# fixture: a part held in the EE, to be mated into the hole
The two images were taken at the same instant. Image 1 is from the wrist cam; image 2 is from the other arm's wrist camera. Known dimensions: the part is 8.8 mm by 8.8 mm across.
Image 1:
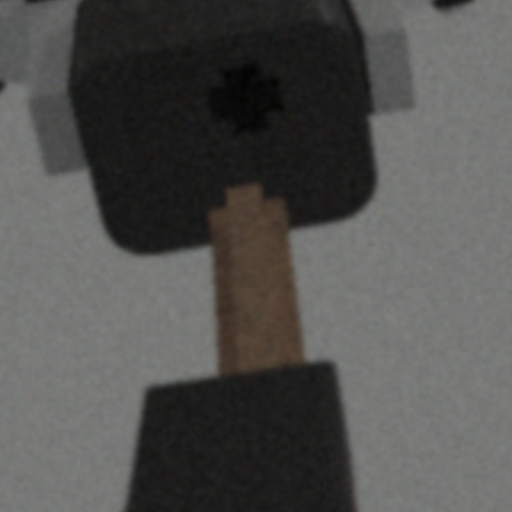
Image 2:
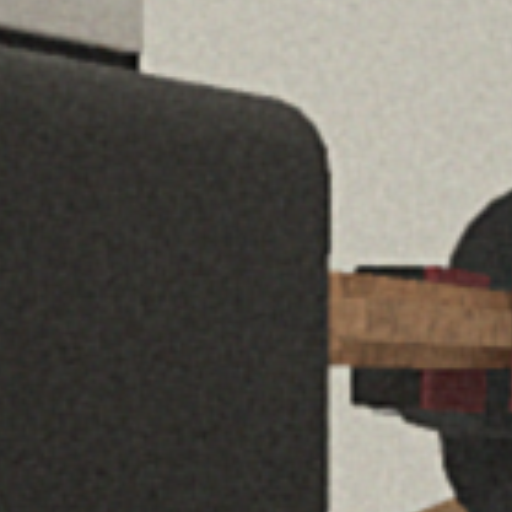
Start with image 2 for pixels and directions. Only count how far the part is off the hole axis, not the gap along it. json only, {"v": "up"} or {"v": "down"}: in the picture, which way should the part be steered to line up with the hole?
{"v": "up"}
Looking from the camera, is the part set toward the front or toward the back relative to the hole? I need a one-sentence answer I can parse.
It is set toward the back.
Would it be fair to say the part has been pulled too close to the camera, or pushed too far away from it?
pushed
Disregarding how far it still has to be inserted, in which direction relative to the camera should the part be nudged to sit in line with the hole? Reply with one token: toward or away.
toward
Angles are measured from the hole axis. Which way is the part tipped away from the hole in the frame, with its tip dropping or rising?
rising
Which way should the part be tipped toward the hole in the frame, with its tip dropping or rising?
dropping
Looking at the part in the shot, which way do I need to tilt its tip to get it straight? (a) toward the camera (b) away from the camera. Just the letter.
b
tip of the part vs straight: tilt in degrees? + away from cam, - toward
-4°
